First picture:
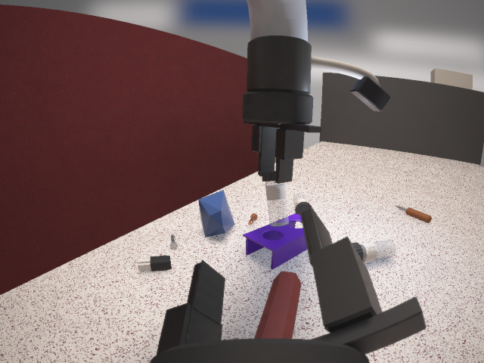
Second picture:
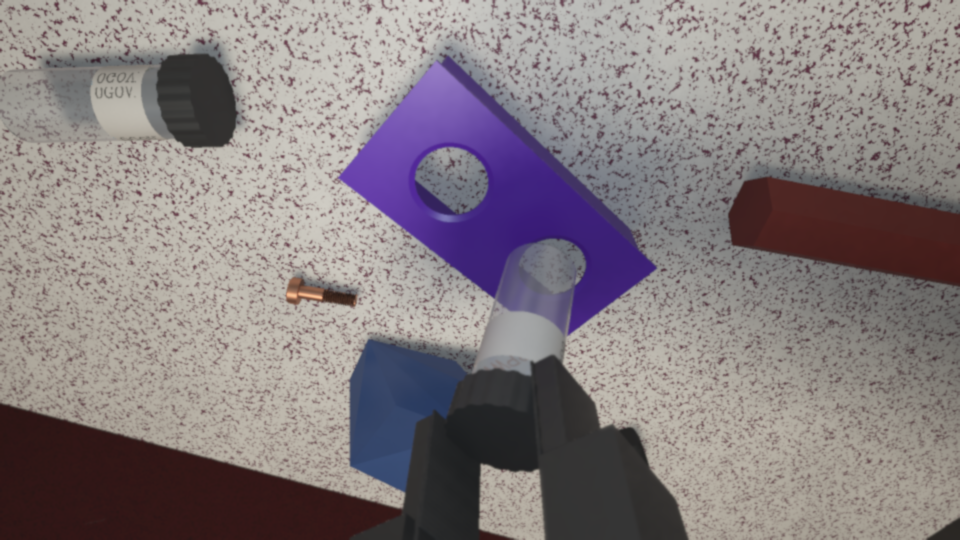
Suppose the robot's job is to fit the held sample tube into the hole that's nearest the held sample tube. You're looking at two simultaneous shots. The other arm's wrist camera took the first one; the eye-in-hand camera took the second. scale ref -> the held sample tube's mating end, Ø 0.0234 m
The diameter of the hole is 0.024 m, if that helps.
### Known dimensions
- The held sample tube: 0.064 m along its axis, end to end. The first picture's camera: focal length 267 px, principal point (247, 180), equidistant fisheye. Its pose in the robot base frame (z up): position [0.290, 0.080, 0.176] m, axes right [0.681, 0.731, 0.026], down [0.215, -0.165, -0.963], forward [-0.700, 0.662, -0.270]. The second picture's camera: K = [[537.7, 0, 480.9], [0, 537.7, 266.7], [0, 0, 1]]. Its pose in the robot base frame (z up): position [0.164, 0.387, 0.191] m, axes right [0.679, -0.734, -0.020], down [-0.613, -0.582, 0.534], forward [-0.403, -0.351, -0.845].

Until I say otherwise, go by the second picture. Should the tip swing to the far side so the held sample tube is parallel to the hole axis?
Yes

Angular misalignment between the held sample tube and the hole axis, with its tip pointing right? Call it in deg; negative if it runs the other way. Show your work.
Tip at (541, 269)
50 mm back along its center line: (512, 392)
If it were straight, that would be at (555, 375)
The difference has a component of 46.0 px left
At about 3.89 px/mm, that's 46.0 / 3.89 = 11.8 mm
Its rear end leans asin(11.8 / 50) = 14° that way, so its tip points right
=> 14

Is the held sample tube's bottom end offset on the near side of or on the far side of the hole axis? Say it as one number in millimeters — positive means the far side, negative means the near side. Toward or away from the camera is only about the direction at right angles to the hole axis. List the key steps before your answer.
The second picture: tip at (541, 269), hole at (552, 269)
The first picture: tip at (279, 224), hole at (272, 234)
Let g be the gap along the axis, d the offset away from the second picture's camera, and s the offset to the right in the second picture
s ≈ -3.8 mm
In the second picture it looks -0.7 mm out along the axis: 0.55 g + 0.84 d + 0.02 s = -0.7
In the first picture it looks 13.1 mm out along the axis: 0.89 g - 0.11 d - 0.44 s = 13.1
Solving: g = 11.8 mm, d = -8.5 mm
=> -8.5

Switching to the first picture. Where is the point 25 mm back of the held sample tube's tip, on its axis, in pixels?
(277, 204)

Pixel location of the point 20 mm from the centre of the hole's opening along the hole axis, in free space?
(273, 219)

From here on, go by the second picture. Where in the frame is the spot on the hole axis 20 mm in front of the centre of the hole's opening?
(558, 302)

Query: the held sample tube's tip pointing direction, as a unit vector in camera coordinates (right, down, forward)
[0.23, -0.64, 0.73]

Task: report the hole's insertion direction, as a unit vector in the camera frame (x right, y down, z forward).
[0.02, -0.53, 0.85]

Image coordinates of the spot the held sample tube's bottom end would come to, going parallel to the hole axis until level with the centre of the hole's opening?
(538, 251)

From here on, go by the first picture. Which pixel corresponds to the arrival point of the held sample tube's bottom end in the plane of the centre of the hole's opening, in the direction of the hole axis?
(278, 233)
